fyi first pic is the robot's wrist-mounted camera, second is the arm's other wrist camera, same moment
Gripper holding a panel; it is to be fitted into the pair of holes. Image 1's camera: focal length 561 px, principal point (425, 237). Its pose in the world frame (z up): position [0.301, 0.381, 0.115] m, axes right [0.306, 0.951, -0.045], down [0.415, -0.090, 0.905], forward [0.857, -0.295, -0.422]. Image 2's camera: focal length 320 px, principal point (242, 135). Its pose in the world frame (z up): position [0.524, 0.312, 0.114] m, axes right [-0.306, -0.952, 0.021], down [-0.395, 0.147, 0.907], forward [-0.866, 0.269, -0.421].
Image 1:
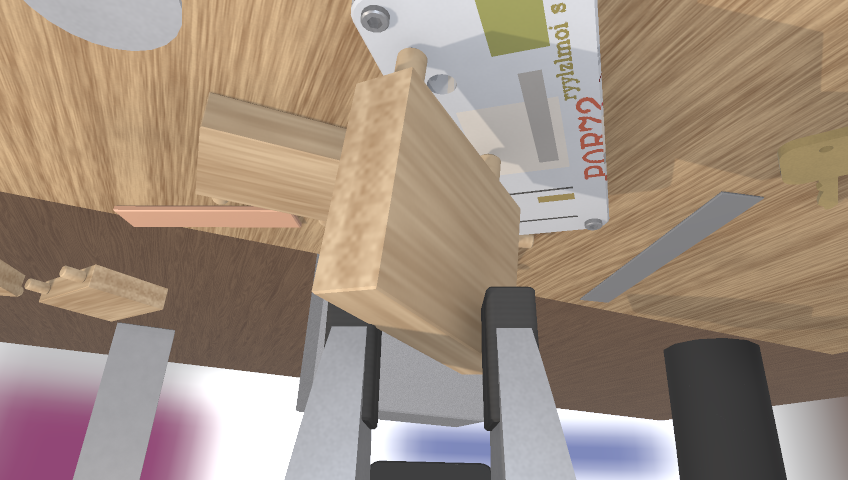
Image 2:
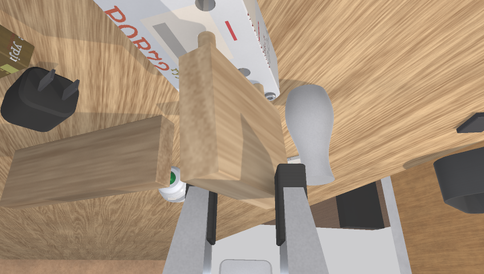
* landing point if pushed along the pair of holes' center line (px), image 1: (455, 108)
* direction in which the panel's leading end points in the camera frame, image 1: [0.12, -0.90, 0.42]
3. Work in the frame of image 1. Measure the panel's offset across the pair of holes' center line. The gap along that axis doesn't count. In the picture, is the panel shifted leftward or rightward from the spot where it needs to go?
It's shifted leftward.
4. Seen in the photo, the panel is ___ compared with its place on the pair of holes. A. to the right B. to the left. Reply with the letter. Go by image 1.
B
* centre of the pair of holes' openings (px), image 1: (464, 135)
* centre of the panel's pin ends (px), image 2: (234, 64)
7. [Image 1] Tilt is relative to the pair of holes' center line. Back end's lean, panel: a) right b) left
b
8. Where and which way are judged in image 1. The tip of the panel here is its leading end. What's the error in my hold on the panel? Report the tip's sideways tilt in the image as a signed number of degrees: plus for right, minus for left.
4°
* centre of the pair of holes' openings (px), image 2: (226, 43)
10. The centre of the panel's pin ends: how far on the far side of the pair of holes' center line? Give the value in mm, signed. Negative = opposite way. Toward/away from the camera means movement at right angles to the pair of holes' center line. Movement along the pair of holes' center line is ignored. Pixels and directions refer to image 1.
-12.1
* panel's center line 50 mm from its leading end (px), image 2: (245, 170)
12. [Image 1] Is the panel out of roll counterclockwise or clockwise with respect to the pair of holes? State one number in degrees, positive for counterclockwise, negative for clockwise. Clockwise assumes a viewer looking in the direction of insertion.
11
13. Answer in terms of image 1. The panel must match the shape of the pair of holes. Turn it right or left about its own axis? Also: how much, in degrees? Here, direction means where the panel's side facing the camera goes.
right, 11°
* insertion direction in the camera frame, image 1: [0.05, -0.91, 0.42]
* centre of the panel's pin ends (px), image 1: (455, 114)
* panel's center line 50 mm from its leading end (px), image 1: (433, 298)
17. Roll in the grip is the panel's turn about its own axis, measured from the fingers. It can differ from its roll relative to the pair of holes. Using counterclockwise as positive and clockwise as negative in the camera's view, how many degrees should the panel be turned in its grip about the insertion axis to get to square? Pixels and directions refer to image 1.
-29°
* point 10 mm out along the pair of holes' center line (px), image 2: (226, 62)
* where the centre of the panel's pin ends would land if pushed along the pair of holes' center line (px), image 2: (234, 61)
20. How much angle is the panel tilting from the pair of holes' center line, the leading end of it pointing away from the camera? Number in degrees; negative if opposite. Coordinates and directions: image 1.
0
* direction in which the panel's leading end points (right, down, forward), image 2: [-0.09, -0.90, 0.42]
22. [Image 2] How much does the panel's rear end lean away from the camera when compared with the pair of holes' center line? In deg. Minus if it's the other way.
0
